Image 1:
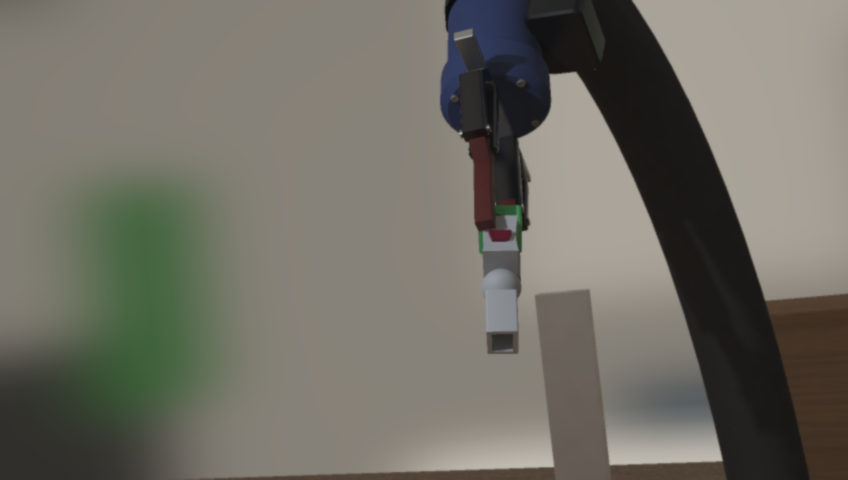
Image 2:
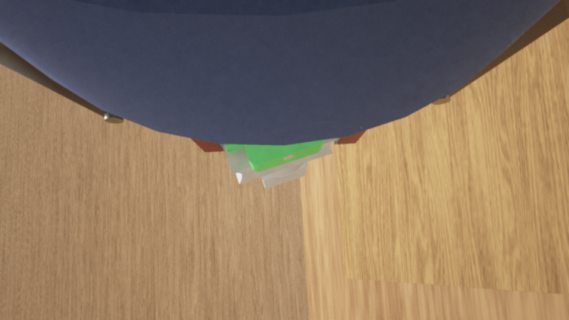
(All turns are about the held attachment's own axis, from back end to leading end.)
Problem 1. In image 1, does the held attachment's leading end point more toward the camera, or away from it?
toward

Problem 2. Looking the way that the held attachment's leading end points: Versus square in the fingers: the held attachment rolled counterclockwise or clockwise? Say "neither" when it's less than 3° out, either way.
counterclockwise

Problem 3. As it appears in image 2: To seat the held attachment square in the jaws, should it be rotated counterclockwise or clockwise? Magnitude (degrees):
15° clockwise
